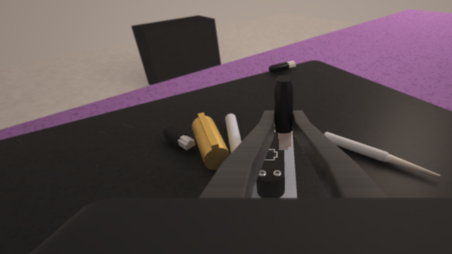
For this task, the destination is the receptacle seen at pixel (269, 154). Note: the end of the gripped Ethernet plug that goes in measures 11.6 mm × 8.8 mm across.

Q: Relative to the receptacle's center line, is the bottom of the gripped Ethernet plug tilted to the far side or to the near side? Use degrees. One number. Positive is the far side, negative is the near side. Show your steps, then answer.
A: Bottom at [283, 145]
50 mm back along its center line: [283, 81]
If it were straight, that would be at [282, 81]
The difference has a component of 0.0 px to the near side
At about 0.62 px/mm, that's 0.0 / 0.62 = 0.0 mm
Its top leans asin(0.0 / 50) = 0° that way
Answer: 0

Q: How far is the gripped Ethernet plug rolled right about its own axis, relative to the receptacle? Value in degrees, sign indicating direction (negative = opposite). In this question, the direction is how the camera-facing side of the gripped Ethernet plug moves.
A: 1

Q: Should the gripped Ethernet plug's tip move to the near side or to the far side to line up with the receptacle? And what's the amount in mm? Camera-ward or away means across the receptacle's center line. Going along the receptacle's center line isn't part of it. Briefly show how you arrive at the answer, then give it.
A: Bottom at [283, 145], receptacle at [269, 154]
Gap along the axis ≈ 16.9 mm
Pushed straight in, it lands at [283, 163]
Its miss has a component of 9.0 px to the near side
Scale that way ≈ 0.82 px/mm
Offset = 9.0 / 0.82 = 11.0 mm
Answer: Far side, 11.0 mm

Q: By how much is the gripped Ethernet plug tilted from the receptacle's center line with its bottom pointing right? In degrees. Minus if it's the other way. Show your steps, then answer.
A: Bottom at [283, 145]
50 mm back along its center line: [283, 81]
If it were straight, that would be at [282, 81]
The difference has a component of 1.4 px right
At about 1.58 px/mm, that's 1.4 / 1.58 = 0.9 mm
Its top leans asin(0.9 / 50) = 1° that way, so its bottom points left
Answer: -1

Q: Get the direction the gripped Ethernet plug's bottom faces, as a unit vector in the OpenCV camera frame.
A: [0.01, 0.86, 0.52]
